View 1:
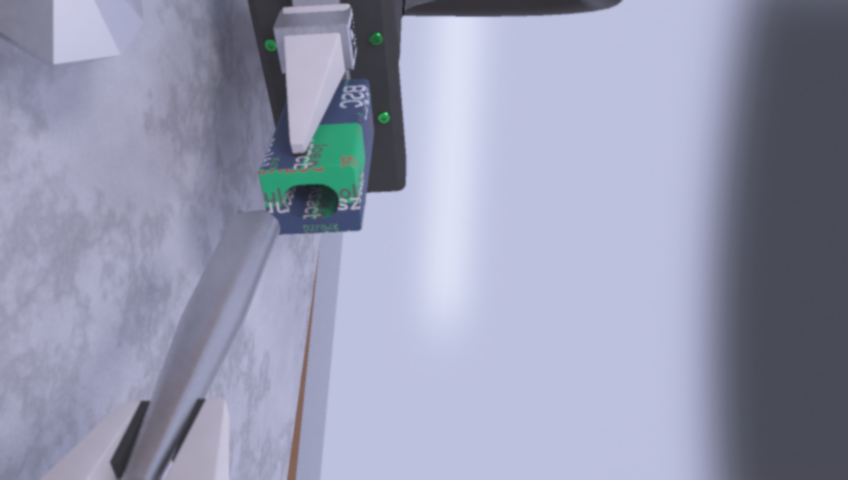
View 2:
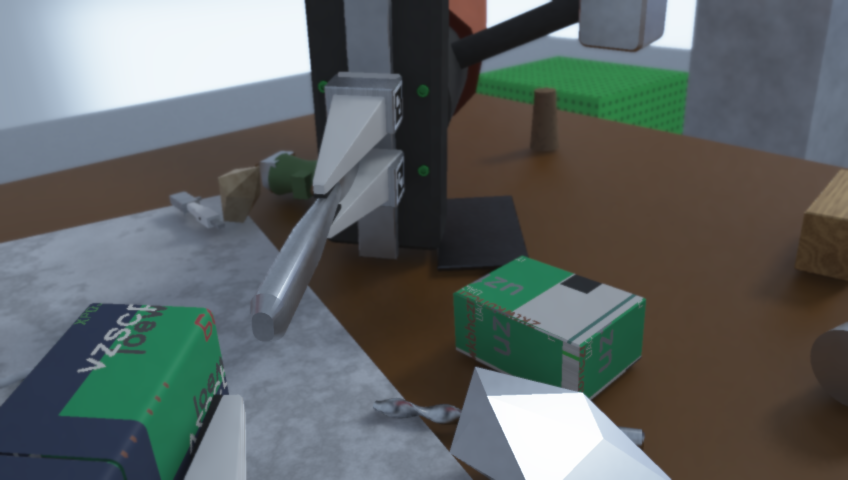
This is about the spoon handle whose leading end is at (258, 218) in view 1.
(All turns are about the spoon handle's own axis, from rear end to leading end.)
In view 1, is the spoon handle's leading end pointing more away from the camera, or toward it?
away
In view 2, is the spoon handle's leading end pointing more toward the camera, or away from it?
toward
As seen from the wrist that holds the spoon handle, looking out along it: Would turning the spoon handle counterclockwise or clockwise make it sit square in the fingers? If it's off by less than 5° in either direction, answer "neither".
neither
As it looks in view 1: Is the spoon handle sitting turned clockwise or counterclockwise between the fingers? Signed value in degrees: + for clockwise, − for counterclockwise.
-3
